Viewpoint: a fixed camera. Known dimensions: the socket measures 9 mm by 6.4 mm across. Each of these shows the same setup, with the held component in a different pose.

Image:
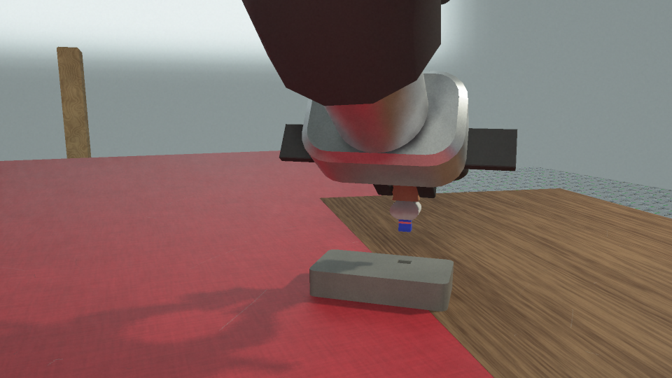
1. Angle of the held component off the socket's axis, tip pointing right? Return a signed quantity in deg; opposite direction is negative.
0
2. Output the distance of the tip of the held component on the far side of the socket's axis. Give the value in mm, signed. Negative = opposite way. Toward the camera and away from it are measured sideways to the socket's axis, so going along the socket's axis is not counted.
0.0
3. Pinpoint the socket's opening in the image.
[404, 261]
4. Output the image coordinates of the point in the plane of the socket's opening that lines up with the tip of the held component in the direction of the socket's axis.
[404, 261]

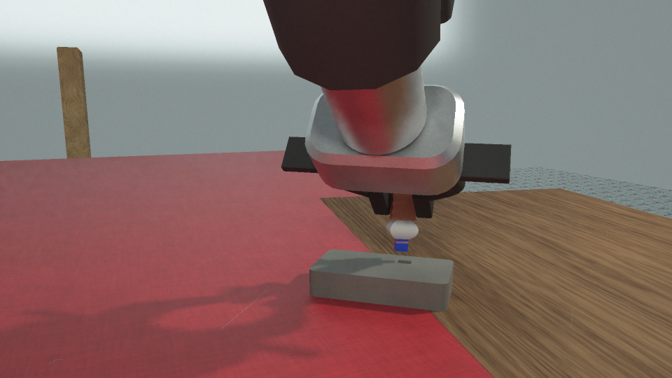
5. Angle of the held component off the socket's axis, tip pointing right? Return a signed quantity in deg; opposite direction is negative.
-2
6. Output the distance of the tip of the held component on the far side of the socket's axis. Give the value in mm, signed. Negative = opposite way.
0.9
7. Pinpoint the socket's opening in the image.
[404, 261]
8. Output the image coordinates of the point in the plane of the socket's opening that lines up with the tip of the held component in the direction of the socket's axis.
[400, 261]

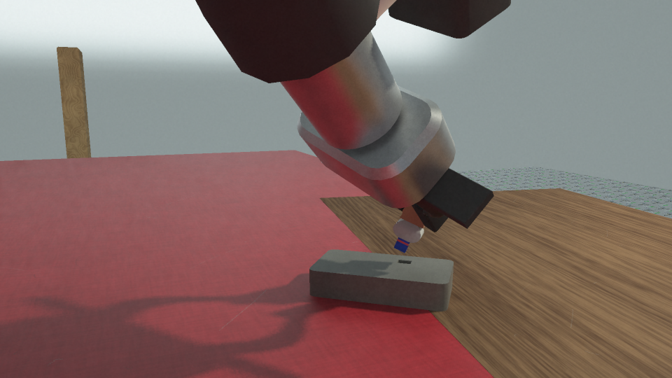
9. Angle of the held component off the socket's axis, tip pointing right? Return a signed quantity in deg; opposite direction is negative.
-21
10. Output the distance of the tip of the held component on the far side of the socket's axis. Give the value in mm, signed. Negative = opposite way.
-1.8
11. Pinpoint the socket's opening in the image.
[404, 261]
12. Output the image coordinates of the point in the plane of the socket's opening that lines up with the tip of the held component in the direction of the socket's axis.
[399, 262]

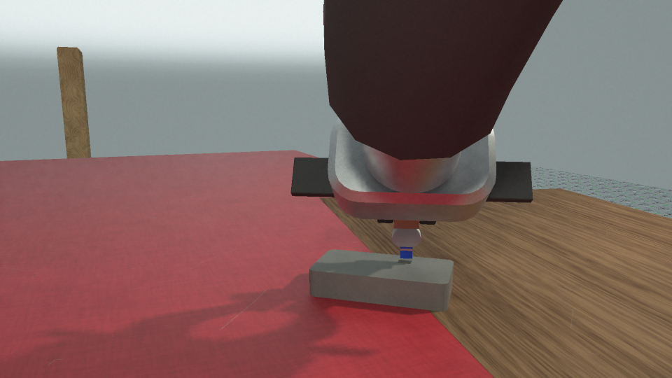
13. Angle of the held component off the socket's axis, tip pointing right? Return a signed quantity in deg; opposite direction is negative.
1
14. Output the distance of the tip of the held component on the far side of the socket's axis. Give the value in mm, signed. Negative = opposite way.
-1.9
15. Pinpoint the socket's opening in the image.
[404, 261]
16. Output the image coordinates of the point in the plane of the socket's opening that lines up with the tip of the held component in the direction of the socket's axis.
[405, 262]
